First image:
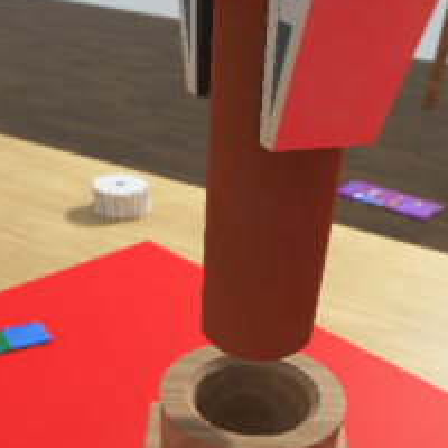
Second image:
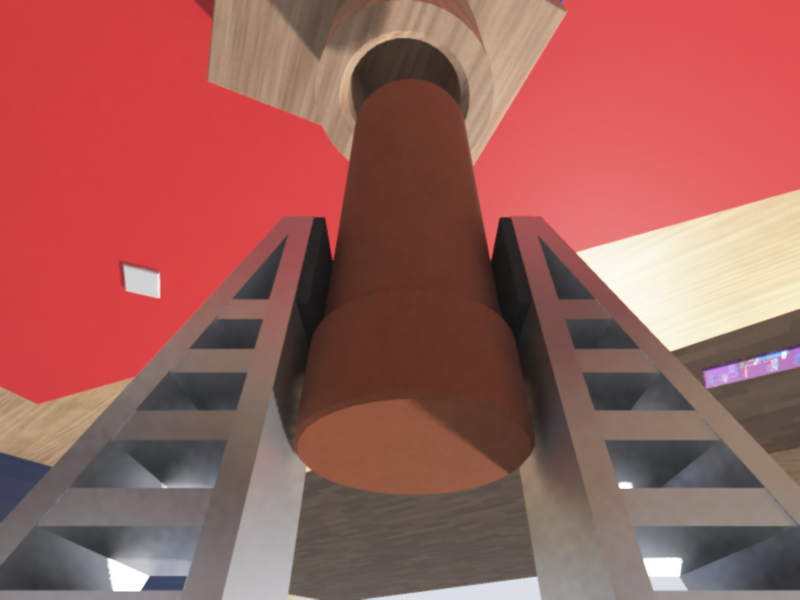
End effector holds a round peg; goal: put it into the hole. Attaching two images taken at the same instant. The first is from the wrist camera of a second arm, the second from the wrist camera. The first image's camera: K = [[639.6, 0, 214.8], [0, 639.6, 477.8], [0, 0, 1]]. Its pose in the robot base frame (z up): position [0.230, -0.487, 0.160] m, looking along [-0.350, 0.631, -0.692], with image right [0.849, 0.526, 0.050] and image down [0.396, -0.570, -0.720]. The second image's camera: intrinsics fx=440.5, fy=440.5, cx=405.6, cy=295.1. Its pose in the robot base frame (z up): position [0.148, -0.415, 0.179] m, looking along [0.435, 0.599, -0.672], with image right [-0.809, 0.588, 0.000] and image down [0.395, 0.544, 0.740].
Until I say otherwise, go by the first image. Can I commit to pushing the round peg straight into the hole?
Yes. It's lined up and straight, so guide it straight in.
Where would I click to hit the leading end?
(255, 335)
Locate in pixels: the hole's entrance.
(252, 392)
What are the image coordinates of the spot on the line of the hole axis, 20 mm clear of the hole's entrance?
(261, 315)
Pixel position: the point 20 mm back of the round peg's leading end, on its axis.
(265, 247)
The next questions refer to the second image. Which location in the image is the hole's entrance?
(404, 103)
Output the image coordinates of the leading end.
(410, 131)
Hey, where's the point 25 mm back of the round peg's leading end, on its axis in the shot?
(410, 197)
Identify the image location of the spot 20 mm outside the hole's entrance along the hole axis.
(404, 145)
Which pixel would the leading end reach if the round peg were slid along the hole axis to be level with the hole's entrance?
(409, 102)
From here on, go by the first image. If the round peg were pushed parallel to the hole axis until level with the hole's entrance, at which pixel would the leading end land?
(249, 388)
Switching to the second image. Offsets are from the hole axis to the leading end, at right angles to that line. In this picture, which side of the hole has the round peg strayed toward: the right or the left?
It has strayed toward the right.
